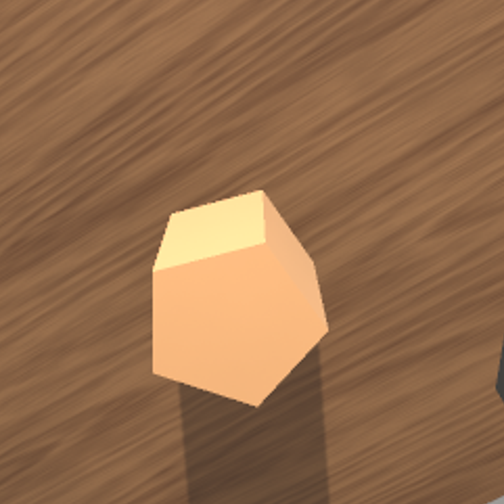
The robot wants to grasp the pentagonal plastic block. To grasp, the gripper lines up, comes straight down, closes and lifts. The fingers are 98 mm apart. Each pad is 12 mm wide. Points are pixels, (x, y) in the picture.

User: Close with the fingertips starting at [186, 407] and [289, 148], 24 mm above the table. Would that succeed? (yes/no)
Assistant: yes
